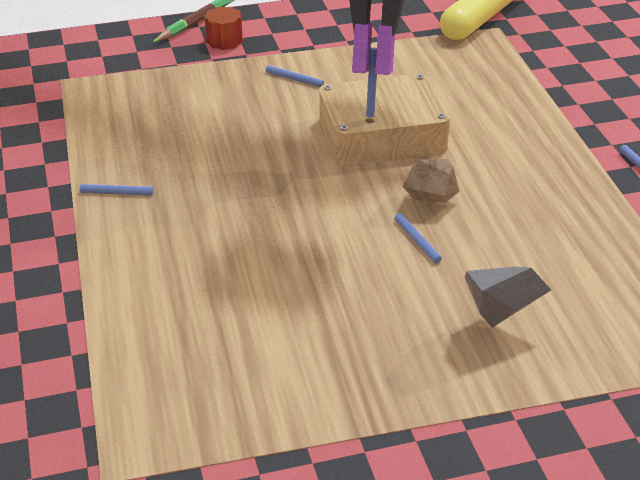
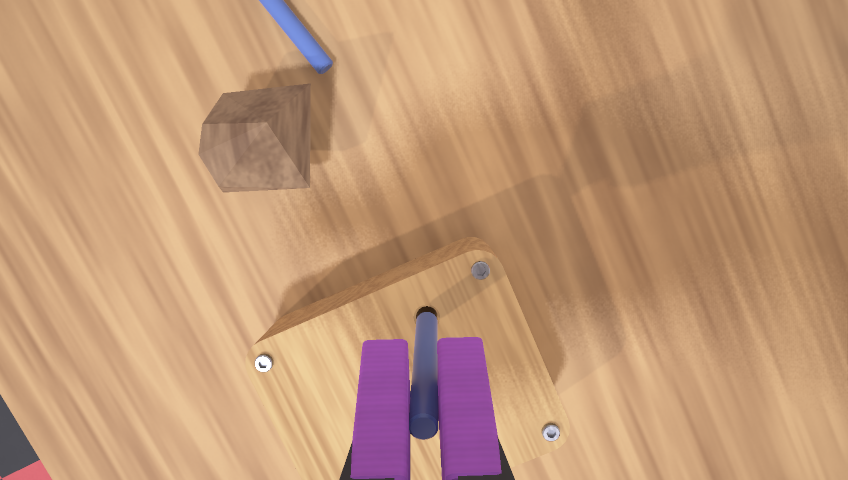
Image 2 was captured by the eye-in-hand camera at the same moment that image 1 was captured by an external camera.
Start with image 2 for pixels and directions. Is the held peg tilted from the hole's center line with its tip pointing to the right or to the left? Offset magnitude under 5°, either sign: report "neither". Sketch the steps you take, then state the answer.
Tip at [426, 320]
30 mm back along its center line: [424, 386]
If it were straight, that would be at [425, 367]
The difference has a component of 0.8 px to the left
At about 5.18 px/mm, that's 0.8 / 5.18 = 0.2 mm
Its tail end leans asin(0.2 / 30) = 0° that way
Answer: neither
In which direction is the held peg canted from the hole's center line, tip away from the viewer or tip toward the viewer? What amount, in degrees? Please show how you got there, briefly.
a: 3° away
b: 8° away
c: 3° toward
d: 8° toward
Tip at [426, 320]
30 mm back along its center line: [424, 386]
If it were straight, that would be at [425, 367]
The difference has a component of 19.9 px away from the viewer
At about 4.93 px/mm, that's 19.9 / 4.93 = 4.0 mm
Its tail end leans asin(4.0 / 30) = 8° that way, so its tip points toward the viewer
Answer: d
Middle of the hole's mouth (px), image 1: [370, 120]
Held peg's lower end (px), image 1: [370, 116]
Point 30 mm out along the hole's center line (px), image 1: [371, 77]
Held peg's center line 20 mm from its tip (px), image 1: [372, 85]
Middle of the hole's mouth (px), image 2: [426, 317]
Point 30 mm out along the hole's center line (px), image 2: [425, 361]
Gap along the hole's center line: 2.9 mm
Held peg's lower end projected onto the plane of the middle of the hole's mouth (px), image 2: [426, 317]
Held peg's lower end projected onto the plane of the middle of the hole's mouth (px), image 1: [370, 120]
